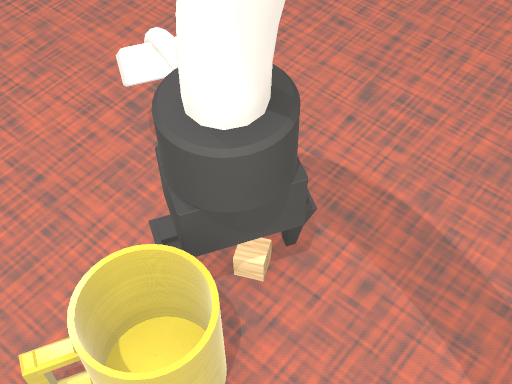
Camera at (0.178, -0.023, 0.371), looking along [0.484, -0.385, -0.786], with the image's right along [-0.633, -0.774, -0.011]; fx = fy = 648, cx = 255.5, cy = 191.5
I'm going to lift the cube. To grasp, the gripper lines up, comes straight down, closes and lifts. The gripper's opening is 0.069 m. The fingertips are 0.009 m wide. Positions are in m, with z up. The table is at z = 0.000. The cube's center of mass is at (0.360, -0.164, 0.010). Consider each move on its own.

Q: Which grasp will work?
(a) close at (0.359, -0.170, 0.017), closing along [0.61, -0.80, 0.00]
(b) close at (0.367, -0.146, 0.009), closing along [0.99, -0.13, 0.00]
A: (a)
